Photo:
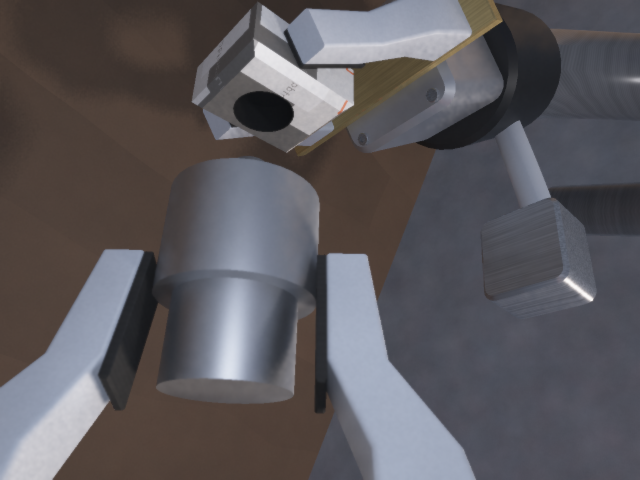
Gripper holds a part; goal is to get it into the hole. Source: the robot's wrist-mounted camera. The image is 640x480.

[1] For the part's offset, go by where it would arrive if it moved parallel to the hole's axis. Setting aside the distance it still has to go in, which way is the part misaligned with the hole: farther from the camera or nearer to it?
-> Nearer
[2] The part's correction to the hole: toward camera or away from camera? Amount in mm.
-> Away from camera, 13.4 mm.
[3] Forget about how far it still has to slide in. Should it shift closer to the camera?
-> No
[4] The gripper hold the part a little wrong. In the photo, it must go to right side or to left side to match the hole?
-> Right side
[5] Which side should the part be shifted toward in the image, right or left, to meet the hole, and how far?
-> Right, 2.3 mm
